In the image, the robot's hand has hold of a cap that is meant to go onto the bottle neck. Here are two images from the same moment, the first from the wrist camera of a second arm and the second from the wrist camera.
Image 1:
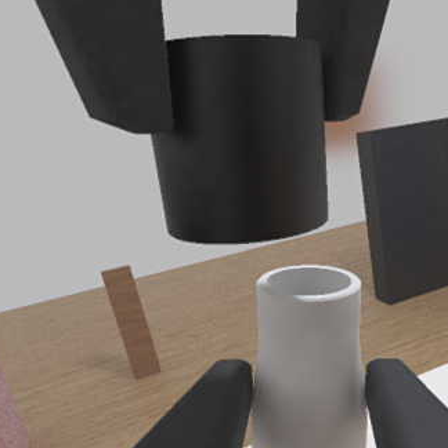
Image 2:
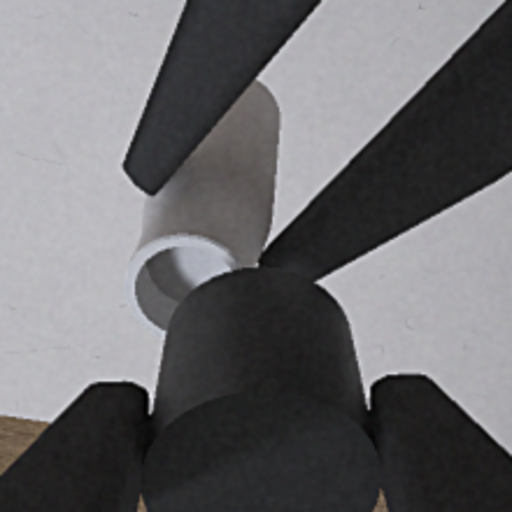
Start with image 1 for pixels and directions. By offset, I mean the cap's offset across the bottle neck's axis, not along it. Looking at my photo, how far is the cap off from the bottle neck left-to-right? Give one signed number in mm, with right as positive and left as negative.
-9 mm
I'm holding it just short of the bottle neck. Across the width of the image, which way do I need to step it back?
To the right.
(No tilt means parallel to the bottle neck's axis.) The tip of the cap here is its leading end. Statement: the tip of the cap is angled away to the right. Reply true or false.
true
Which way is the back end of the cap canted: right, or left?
It's canted left.
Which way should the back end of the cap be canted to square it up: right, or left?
It should be canted right.
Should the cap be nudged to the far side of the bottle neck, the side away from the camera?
Yes
